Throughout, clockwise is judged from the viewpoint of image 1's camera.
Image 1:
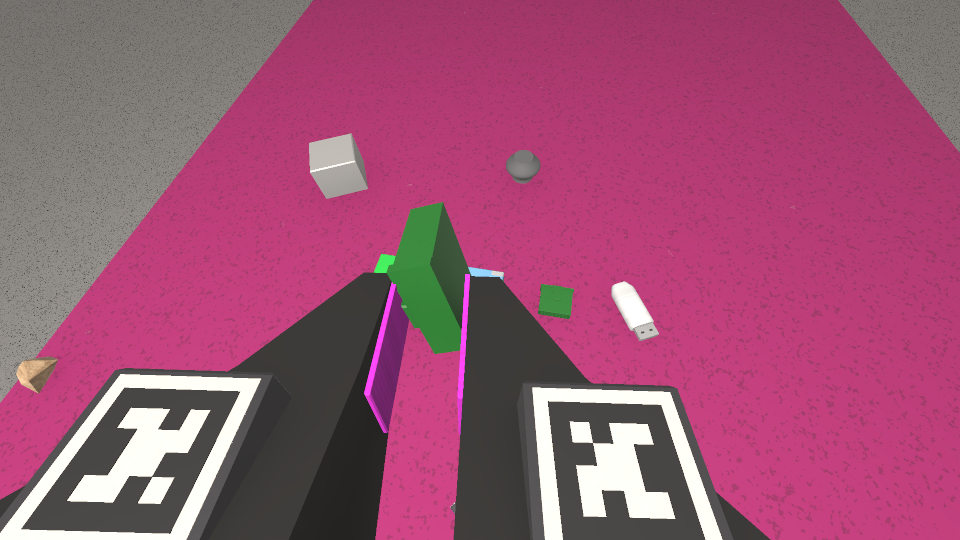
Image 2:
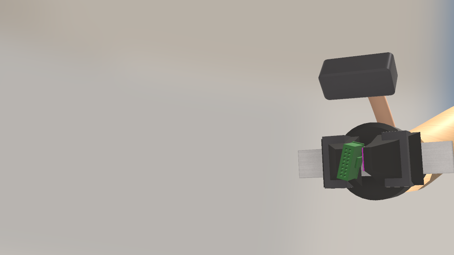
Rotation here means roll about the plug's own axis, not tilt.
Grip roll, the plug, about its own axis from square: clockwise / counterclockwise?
counterclockwise
